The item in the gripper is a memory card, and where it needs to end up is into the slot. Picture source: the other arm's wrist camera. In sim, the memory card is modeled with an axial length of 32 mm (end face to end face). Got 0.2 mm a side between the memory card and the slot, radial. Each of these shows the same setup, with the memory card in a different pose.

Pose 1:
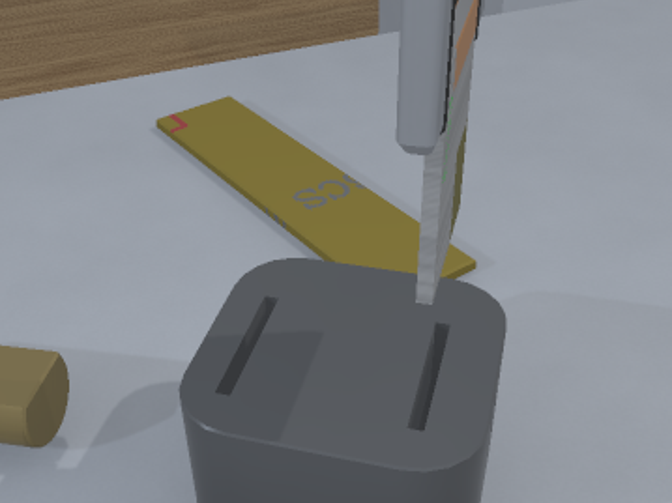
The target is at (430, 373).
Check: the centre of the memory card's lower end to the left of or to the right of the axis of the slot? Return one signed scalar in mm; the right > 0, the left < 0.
0
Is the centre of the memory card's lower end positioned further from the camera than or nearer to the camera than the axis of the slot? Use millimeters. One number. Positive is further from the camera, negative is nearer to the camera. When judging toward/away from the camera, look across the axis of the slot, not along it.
0
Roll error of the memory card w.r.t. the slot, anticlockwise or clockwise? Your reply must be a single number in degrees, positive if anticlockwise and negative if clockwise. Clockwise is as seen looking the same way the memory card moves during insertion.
0
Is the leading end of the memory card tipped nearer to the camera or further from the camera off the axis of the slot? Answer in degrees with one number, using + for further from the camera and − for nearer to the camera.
0
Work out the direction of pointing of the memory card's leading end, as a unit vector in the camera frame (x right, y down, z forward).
[0.03, 0.79, 0.62]

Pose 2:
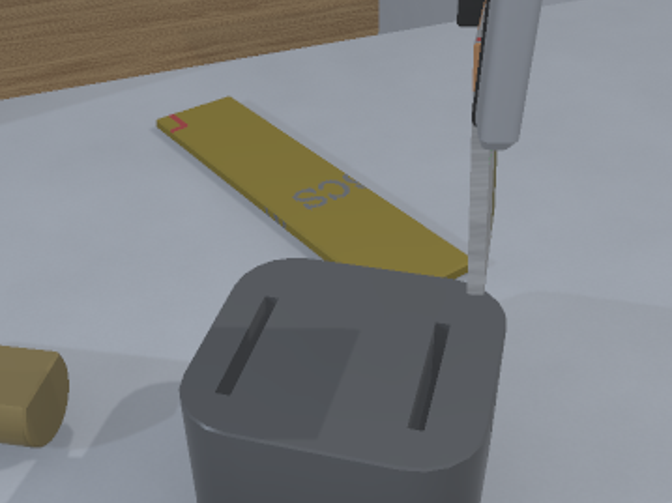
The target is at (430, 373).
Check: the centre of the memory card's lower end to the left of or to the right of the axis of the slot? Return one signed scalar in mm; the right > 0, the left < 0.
+6
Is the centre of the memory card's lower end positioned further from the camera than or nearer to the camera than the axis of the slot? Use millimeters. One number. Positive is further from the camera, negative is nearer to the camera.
+1
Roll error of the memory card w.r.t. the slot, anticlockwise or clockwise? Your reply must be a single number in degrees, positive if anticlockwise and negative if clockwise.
+3
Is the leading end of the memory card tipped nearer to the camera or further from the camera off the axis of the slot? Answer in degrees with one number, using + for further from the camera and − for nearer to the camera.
-5
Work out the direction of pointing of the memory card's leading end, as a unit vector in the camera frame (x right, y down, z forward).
[0.08, 0.84, 0.54]

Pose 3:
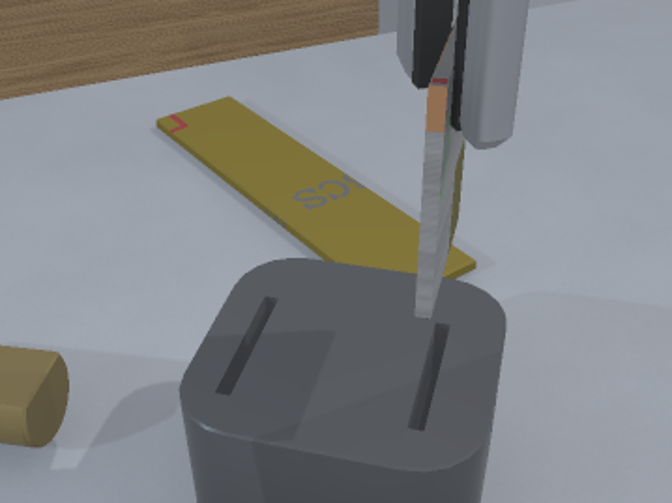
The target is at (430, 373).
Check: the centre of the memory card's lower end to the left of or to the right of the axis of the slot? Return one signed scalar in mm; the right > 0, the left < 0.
0
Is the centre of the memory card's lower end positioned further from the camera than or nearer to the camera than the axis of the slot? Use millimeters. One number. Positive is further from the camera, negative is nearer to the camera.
0
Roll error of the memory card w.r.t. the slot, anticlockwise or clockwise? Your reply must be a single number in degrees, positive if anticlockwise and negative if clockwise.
0
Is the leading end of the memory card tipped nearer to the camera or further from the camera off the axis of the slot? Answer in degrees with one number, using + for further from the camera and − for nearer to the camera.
0
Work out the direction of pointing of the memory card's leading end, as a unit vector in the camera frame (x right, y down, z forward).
[0.03, 0.79, 0.62]

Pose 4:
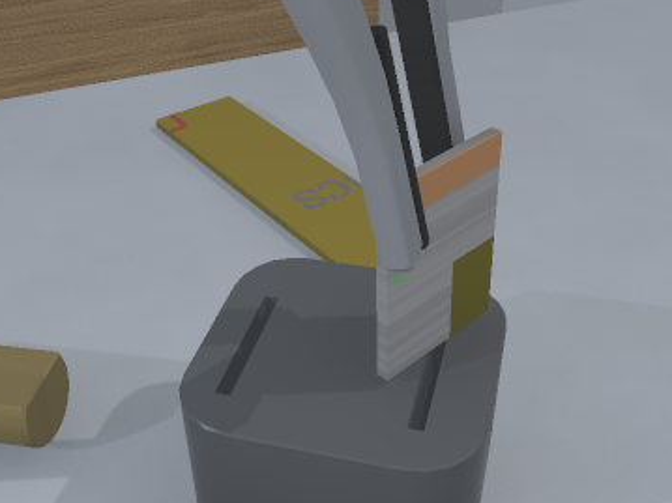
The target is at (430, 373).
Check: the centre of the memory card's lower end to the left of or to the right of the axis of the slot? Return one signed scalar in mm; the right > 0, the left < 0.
0
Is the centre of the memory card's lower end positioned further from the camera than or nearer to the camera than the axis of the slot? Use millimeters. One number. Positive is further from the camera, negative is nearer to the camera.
+6
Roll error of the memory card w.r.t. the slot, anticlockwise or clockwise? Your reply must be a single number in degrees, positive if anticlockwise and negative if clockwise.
-31
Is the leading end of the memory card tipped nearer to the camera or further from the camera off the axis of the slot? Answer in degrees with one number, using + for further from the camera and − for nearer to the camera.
-2
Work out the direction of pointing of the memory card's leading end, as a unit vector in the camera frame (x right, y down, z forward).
[0.06, 0.81, 0.59]

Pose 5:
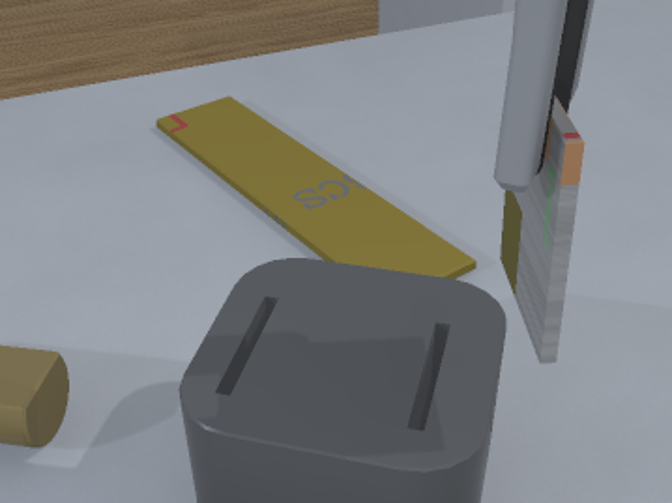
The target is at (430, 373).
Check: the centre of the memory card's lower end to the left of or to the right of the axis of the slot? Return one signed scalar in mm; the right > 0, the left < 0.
+13
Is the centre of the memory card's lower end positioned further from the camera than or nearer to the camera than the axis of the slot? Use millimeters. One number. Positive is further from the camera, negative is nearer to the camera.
0
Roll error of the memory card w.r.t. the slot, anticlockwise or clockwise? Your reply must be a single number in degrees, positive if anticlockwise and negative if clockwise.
+18
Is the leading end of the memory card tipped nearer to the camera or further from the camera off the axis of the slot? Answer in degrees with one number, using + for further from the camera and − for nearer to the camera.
0
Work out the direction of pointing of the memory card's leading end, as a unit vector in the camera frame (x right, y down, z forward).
[0.07, 0.79, 0.61]

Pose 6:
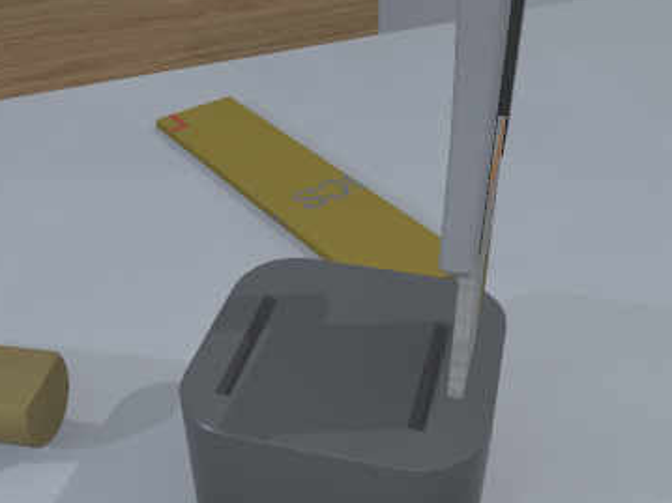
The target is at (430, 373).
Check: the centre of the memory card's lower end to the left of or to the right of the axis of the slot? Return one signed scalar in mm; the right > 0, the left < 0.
+5
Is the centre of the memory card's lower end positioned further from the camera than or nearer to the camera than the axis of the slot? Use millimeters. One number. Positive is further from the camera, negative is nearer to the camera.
+2
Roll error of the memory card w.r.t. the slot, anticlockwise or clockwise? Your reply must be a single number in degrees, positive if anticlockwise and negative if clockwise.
0
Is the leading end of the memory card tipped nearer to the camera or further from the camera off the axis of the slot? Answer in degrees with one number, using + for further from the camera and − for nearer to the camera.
-2
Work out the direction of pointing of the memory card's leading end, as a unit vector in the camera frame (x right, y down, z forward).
[0.02, 0.81, 0.59]

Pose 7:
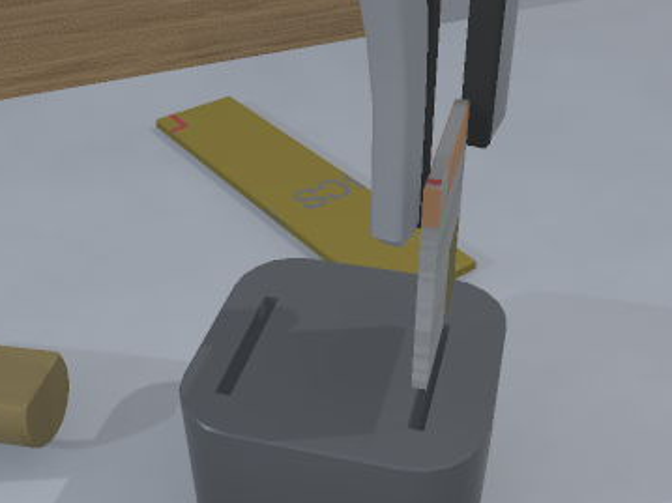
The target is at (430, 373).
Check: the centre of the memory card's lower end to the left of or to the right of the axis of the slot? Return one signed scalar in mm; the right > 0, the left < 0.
0
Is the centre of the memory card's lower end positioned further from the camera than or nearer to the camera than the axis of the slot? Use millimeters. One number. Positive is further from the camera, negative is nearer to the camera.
0
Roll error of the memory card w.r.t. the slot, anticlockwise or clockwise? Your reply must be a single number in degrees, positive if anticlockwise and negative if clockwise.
0
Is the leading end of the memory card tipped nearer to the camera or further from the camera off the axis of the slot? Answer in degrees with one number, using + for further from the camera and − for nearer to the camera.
0
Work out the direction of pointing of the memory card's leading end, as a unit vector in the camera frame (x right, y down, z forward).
[0.03, 0.79, 0.62]

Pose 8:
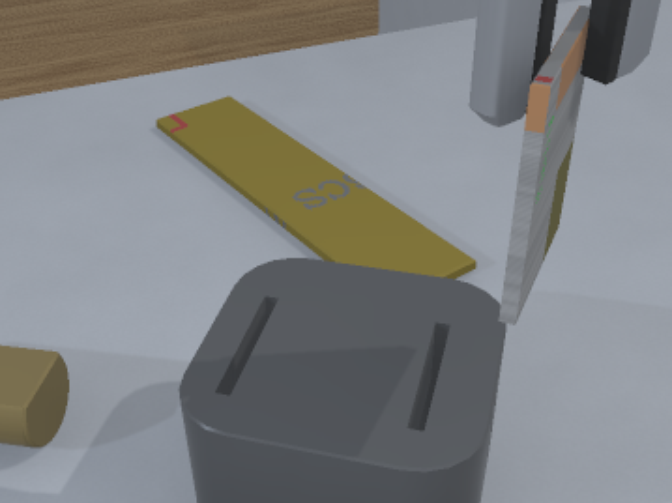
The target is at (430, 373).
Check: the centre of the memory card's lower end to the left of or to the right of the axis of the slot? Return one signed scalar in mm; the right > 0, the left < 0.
+12
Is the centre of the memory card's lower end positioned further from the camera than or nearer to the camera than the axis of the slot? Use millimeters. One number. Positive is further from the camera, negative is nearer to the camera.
-1
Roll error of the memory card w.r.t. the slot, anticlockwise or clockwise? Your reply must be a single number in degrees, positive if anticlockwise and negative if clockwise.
-9
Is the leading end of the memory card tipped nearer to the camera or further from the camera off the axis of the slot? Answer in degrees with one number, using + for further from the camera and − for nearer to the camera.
0
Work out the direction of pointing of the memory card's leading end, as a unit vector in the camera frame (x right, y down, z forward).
[0.03, 0.79, 0.62]
